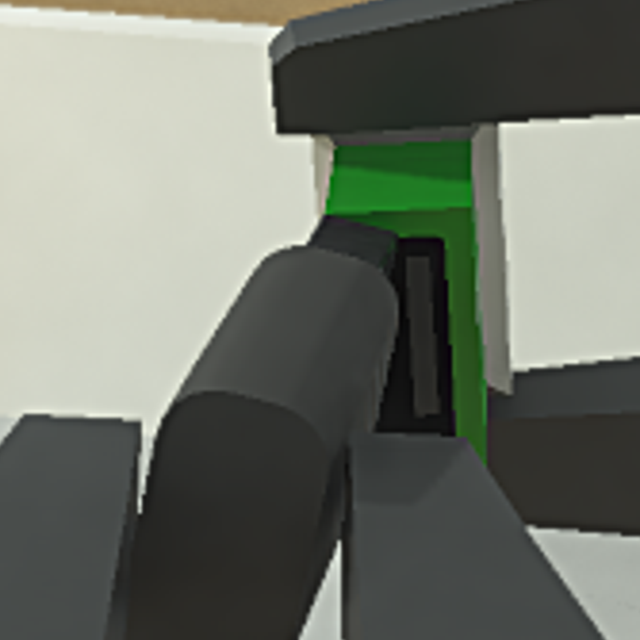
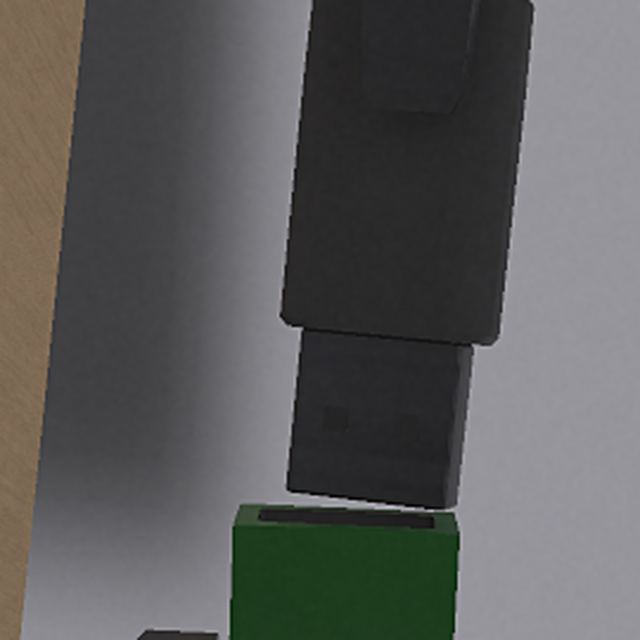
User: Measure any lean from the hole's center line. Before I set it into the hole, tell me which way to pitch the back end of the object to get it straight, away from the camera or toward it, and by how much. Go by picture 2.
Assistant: Toward the camera by 6°
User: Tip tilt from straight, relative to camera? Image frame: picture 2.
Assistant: 6° toward the camera.
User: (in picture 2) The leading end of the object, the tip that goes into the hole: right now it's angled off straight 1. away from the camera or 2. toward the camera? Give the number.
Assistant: 2
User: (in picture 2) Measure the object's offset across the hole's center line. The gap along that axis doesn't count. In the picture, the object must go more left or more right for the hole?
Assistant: More left
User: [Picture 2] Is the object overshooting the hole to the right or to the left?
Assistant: right
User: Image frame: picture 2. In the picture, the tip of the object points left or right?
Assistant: left
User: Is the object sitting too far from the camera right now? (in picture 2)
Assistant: Yes
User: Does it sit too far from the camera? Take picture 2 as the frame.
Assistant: Yes.
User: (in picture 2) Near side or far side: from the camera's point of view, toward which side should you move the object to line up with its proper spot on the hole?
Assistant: Near side
